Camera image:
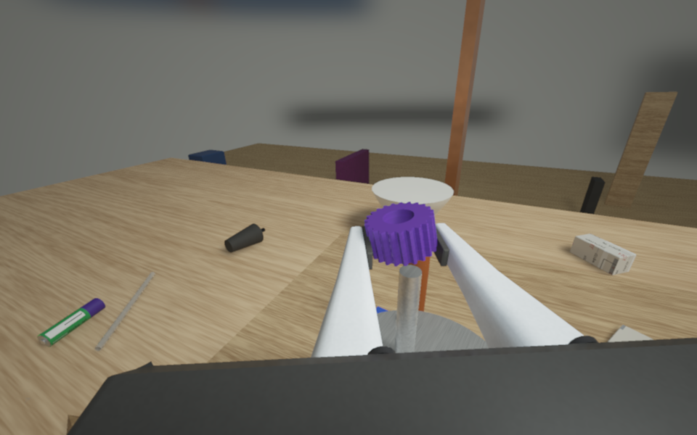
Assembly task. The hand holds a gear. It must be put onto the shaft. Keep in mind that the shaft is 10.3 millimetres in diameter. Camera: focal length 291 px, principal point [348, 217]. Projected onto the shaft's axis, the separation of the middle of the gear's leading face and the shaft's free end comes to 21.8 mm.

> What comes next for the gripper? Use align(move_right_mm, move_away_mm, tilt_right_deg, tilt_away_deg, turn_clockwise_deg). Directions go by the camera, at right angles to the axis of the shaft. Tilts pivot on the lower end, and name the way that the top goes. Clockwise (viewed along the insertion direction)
align(3.6, 15.6, 11, 3, 0)
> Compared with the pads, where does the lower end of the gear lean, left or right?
Right
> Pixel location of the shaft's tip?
[410, 271]
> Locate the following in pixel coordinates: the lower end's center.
[403, 246]
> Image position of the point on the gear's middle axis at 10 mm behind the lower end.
[399, 223]
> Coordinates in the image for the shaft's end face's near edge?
[410, 277]
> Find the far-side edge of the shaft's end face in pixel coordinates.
[410, 265]
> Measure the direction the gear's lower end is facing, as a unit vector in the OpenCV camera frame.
[0.22, 0.89, 0.41]
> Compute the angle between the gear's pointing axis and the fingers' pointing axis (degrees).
94.2°
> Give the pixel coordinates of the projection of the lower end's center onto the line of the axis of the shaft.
[413, 229]
